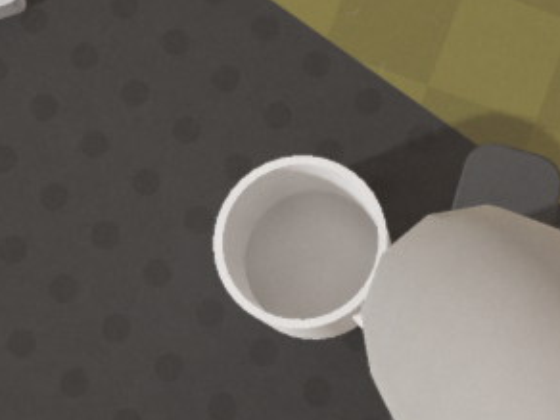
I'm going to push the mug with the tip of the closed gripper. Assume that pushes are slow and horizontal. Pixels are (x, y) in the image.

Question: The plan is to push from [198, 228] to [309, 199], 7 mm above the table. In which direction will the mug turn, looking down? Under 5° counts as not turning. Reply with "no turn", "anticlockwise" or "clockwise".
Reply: clockwise
